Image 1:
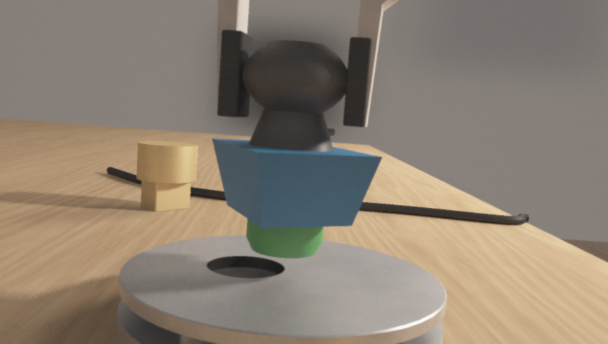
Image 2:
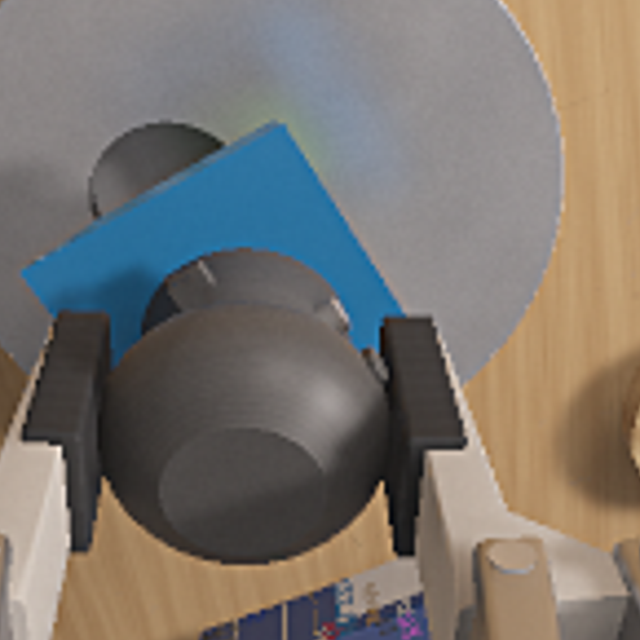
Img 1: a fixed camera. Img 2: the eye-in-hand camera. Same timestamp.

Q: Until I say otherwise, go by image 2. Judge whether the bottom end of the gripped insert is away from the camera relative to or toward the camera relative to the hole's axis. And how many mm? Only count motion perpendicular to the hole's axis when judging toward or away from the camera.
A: away, 1.2 mm
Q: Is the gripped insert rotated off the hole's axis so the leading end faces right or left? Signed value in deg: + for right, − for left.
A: 0.0
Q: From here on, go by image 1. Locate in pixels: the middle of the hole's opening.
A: x=246, y=266
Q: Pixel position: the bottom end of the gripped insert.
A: x=283, y=249
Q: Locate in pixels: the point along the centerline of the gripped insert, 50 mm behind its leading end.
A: x=294, y=105
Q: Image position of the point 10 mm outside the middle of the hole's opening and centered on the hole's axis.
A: x=247, y=239
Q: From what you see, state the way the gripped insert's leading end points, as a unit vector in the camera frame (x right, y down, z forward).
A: [-0.07, 0.99, 0.12]
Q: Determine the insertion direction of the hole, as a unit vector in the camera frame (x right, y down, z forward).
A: [-0.07, 0.99, 0.12]
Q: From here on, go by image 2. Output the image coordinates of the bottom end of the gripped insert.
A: x=246, y=231
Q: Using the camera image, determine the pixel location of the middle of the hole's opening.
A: x=168, y=197
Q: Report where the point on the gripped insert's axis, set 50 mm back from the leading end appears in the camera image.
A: x=244, y=396
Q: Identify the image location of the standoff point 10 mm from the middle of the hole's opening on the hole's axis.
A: x=164, y=221
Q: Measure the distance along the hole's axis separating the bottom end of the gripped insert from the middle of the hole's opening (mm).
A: 8.2 mm
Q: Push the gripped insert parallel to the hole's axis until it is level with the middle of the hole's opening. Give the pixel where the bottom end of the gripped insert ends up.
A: x=246, y=211
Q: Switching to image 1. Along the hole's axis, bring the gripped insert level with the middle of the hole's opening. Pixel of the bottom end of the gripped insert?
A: x=282, y=272
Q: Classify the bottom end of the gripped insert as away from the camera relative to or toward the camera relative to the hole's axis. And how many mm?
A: toward, 4.9 mm
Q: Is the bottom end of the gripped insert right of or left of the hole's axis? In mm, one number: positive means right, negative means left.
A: 12.9
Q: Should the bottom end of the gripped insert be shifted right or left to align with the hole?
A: left
